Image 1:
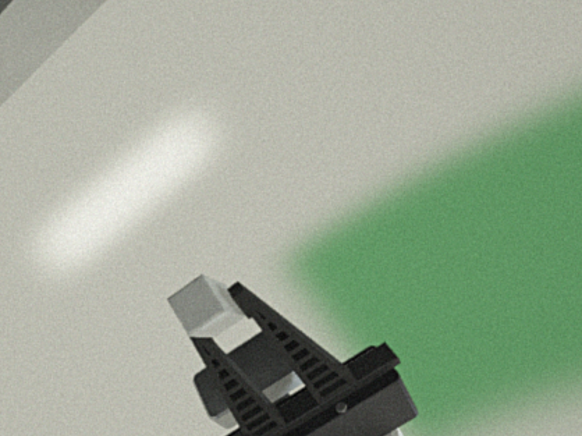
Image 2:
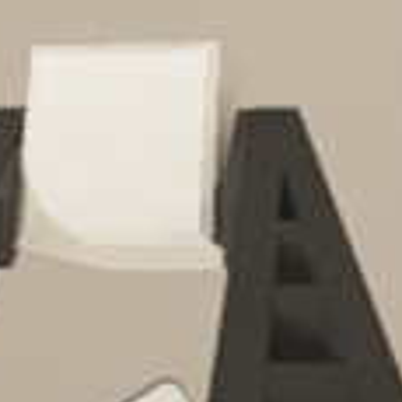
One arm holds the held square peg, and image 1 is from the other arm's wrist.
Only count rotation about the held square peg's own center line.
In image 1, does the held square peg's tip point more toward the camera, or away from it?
Toward
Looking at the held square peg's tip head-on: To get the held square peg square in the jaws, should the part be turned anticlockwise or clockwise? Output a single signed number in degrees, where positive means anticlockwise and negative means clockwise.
0
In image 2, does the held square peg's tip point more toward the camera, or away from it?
Away
